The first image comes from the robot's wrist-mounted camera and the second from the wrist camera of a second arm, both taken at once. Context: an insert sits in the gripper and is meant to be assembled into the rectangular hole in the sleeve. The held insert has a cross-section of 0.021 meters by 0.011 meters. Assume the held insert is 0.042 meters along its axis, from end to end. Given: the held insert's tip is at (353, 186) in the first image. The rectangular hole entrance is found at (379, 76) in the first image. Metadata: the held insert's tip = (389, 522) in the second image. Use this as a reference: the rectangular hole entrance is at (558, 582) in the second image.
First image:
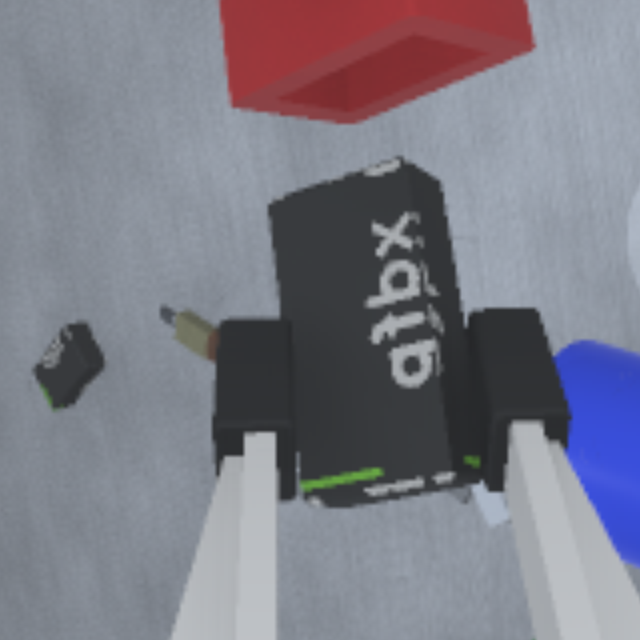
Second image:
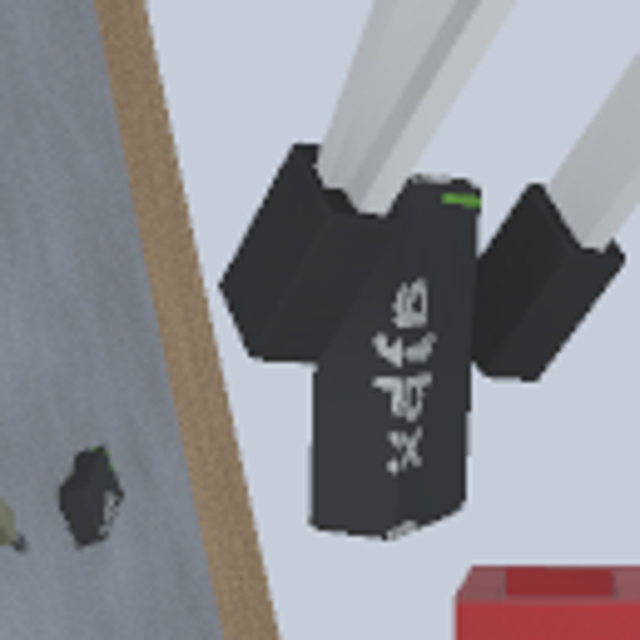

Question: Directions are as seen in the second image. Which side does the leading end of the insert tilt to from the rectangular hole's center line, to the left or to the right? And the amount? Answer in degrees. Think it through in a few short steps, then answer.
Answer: Leading end at (389, 522)
30 mm back along its center line: (400, 274)
If it were straight, that would be at (384, 275)
The difference has a component of 16.9 px to the right
At about 8.4 px/mm, that's 16.9 / 8.4 = 2.0 mm
Its rear end leans asin(2.0 / 30) = 4° that way, so its leading end points to the left
Answer: left, 4°

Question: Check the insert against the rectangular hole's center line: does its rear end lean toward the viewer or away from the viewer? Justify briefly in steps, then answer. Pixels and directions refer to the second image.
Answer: If it were straight, the insert would be seen about 85° from end-on
It's seen about 79° from end-on
Its rear end leans 85 - 79 = 6° toward the viewer, so its leading end points away from the viewer
Answer: toward

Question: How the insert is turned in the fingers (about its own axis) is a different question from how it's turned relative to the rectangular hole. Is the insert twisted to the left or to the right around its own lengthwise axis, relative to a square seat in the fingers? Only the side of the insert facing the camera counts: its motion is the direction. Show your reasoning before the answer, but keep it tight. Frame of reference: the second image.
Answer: Across its leading end, its midline runs from (355, 517) to (424, 527)
Square in the fingers, that would run from (368, 515) to (411, 529)
So it's rolled about 31° to the right
Answer: right

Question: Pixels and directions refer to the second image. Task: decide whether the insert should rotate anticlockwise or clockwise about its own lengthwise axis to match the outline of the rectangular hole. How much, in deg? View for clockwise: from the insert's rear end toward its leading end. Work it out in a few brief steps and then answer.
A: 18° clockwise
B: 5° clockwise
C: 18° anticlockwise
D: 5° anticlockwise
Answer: Across its leading end, its midline runs from (355, 517) to (424, 527)
Matched to the rectangular hole, that would run from (351, 519) to (427, 524)
So it's rolled about 18° clockwise
Answer: C

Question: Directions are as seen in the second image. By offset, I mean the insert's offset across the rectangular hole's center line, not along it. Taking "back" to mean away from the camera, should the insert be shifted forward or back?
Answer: forward

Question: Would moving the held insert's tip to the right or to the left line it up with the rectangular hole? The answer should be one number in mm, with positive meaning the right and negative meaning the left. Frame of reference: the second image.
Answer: 18.8
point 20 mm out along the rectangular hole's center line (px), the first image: (404, 256)
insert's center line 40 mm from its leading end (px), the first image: (394, 480)
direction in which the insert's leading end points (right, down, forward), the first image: [-0.10, -0.96, 0.26]
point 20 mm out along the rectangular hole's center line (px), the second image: (557, 387)
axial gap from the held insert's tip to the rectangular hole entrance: 3.8 mm
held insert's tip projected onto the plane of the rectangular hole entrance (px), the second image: (389, 553)
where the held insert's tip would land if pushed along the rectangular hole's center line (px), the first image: (349, 159)

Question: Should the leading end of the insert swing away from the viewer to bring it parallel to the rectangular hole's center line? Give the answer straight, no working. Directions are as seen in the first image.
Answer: no

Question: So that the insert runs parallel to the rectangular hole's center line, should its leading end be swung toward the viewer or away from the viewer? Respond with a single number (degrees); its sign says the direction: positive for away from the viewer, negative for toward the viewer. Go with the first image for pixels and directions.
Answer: -7
